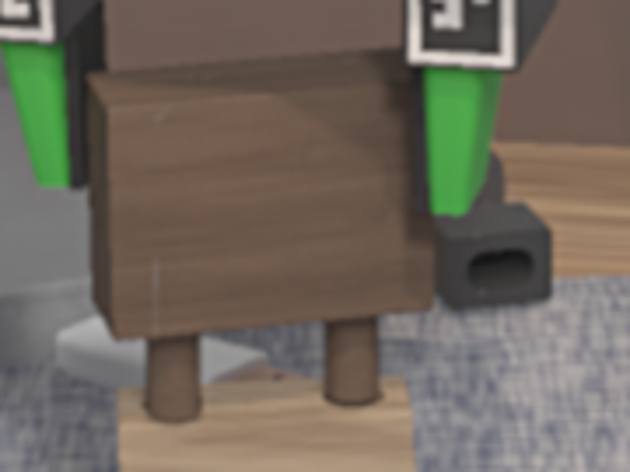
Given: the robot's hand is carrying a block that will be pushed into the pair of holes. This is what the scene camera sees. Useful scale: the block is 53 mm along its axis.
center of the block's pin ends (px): (263, 404)
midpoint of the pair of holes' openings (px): (263, 400)
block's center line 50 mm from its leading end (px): (258, 95)
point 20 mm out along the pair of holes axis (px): (259, 277)
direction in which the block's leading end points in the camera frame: [0.02, 0.95, 0.31]
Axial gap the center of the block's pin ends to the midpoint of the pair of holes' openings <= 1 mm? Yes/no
yes
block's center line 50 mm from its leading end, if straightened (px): (253, 93)
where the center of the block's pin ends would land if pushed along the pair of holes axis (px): (263, 406)
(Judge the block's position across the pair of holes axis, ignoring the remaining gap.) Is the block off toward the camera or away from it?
toward
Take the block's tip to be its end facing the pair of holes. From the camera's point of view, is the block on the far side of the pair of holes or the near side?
The near side
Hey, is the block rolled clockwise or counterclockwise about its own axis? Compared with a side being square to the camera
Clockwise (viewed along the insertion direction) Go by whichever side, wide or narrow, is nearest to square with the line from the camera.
counterclockwise
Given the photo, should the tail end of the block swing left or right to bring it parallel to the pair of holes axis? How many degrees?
left, 1°
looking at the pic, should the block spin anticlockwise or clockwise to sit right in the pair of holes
clockwise
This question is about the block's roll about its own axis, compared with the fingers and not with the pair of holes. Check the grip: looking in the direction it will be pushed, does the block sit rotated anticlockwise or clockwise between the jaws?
It sits rotated anticlockwise between the jaws.
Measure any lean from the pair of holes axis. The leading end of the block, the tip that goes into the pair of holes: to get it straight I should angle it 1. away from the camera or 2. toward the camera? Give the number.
2
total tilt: 2°
